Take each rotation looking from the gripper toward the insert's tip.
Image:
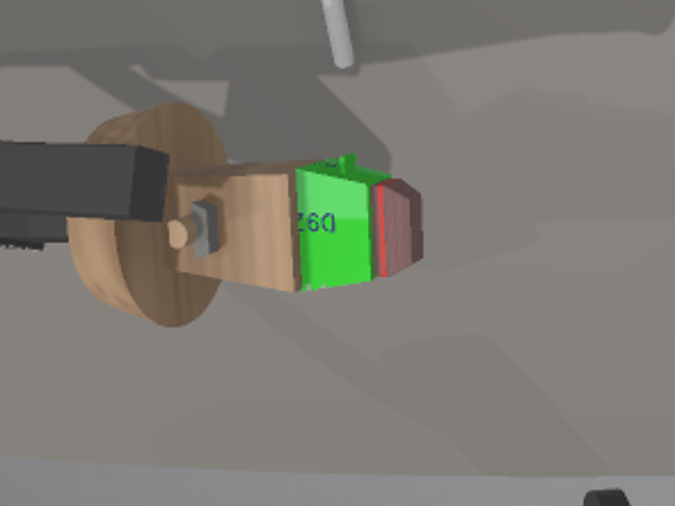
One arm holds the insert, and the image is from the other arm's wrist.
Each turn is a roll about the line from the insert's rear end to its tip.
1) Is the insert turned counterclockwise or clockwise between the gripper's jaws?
clockwise
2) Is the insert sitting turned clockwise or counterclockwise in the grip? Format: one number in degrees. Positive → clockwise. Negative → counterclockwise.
+18
